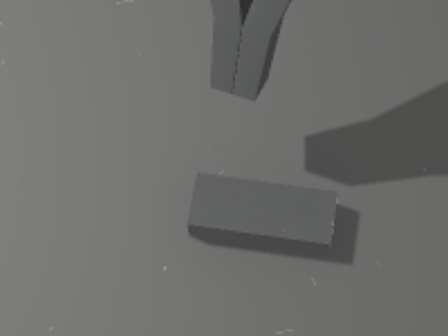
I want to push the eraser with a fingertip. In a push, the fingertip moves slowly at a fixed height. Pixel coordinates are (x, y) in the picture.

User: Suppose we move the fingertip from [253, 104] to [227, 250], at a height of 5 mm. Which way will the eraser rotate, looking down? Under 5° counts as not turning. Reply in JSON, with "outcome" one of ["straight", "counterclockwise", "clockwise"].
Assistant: {"outcome": "counterclockwise"}
